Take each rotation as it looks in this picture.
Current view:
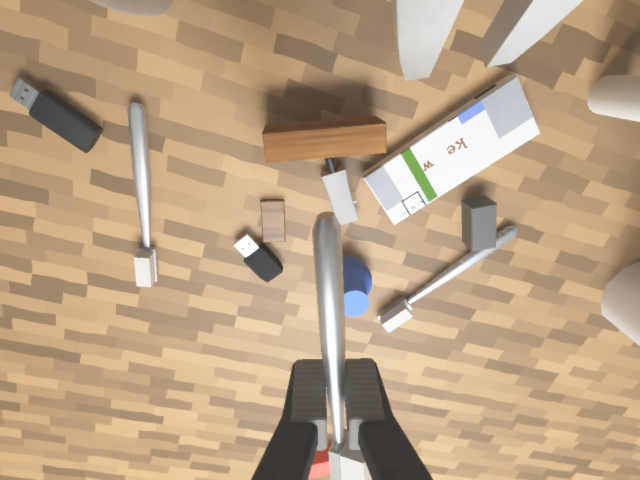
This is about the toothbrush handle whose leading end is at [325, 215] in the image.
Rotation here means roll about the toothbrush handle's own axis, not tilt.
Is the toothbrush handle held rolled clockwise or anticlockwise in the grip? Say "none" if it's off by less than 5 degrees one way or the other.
clockwise
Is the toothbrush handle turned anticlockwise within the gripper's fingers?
no
